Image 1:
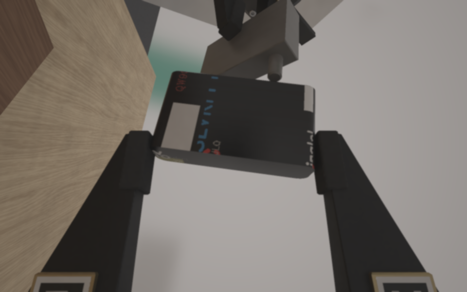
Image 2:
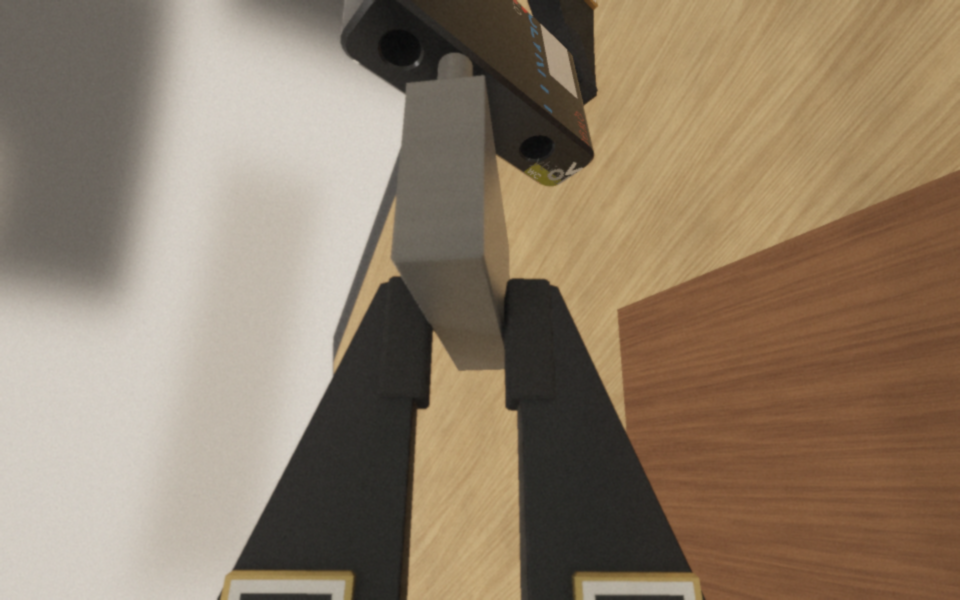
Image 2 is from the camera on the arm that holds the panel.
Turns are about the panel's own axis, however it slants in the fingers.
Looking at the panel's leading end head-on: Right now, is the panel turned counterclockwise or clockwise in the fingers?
Clockwise
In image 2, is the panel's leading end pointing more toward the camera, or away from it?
Away
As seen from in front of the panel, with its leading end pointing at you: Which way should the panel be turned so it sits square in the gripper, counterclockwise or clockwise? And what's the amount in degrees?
Counterclockwise, 9 degrees
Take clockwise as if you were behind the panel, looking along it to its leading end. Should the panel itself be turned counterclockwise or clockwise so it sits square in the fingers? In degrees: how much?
Clockwise, 9 degrees
